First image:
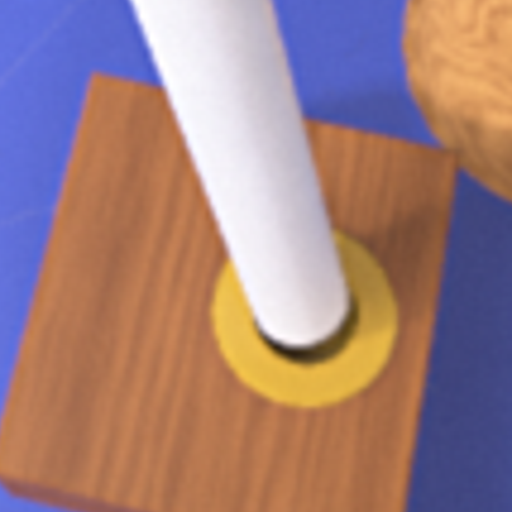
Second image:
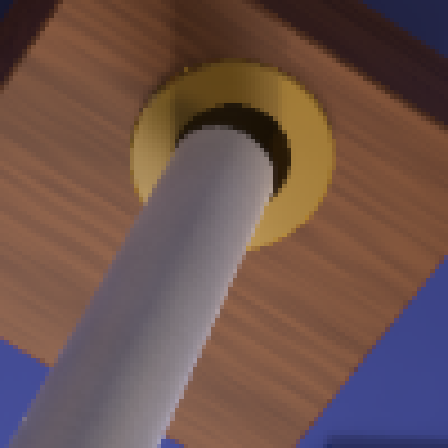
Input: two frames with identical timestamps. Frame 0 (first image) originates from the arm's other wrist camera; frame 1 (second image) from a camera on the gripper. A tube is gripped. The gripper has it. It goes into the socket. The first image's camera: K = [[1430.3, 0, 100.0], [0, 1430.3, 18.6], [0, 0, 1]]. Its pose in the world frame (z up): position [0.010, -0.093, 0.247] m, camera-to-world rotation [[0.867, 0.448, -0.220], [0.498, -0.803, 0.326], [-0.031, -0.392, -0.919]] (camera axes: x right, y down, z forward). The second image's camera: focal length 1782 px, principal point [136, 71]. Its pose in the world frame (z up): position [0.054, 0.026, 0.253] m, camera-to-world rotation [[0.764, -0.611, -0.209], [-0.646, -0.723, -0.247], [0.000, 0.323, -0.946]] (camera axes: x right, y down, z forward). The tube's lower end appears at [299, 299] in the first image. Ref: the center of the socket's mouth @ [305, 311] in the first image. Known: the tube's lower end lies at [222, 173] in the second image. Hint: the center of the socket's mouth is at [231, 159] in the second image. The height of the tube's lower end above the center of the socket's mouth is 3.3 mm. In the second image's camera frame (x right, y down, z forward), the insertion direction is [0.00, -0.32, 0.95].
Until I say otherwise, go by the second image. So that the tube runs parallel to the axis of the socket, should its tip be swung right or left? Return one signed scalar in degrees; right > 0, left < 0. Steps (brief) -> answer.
Tip at [222, 173]
50 mm back along its center line: [102, 410]
If it were straight, that would be at [245, 365]
The difference has a component of 149.4 px left
At about 10.05 px/mm, that's 149.4 / 10.05 = 14.9 mm
Its rear end leans asin(14.9 / 50) = 17° that way, so its tip points right
So: -17
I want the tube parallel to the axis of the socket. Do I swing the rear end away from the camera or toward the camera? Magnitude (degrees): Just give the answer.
toward, 5°
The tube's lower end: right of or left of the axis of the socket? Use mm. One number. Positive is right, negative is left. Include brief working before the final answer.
Tip at [222, 173], socket at [231, 159]
Gap along the axis ≈ 3.3 mm
Pushed straight in, it lands at [221, 163]
Its miss has a component of 11.2 px left
Scale that way ≈ 7.92 px/mm
Offset = 11.2 / 7.92 = 1.4 mm
So: -1.4
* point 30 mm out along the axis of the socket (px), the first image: [330, 262]
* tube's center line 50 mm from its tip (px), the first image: [239, 112]
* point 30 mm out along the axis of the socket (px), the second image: [245, 259]
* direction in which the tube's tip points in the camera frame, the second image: [0.28, -0.43, 0.86]
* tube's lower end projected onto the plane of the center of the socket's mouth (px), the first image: [297, 304]
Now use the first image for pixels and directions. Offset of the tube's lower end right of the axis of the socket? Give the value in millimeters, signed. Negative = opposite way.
-1.0
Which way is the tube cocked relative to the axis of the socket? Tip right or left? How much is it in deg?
right, 12°
